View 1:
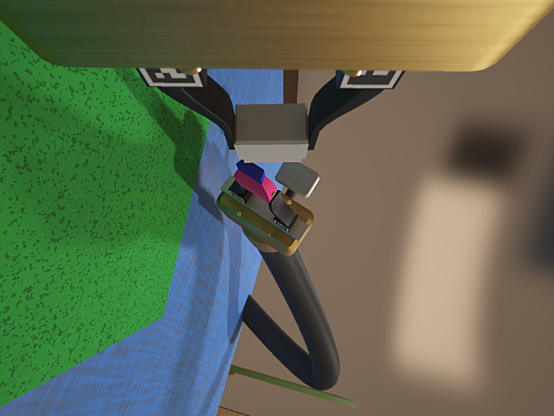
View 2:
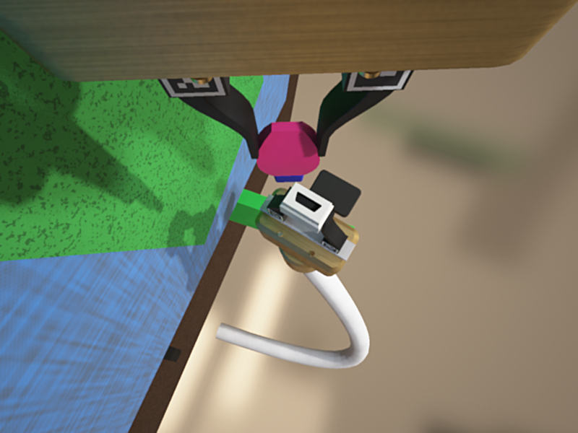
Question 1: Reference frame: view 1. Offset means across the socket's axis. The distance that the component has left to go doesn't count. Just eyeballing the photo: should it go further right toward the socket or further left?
It should go further right.
